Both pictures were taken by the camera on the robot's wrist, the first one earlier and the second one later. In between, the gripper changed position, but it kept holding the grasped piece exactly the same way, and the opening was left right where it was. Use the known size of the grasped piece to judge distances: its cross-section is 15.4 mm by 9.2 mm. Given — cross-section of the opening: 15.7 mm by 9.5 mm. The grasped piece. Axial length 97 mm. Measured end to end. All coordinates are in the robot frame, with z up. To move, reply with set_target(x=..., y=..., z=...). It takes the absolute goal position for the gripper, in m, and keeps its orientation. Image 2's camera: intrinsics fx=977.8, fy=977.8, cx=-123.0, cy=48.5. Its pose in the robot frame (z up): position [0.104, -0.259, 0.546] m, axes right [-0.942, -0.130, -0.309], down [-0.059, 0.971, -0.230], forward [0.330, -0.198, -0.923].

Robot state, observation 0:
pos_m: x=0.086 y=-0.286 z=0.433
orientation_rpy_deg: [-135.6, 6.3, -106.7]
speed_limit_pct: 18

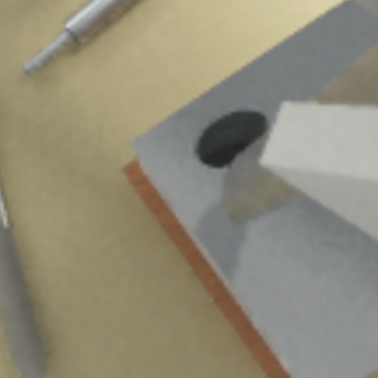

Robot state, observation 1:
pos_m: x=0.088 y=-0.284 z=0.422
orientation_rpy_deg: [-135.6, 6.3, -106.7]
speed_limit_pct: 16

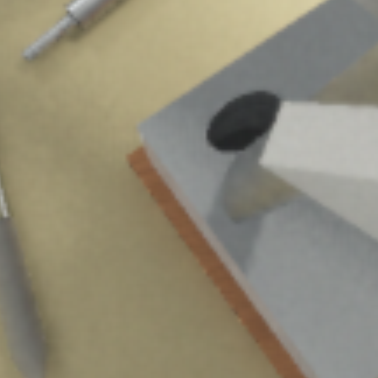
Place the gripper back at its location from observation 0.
set_target(x=0.086, y=-0.286, z=0.433)
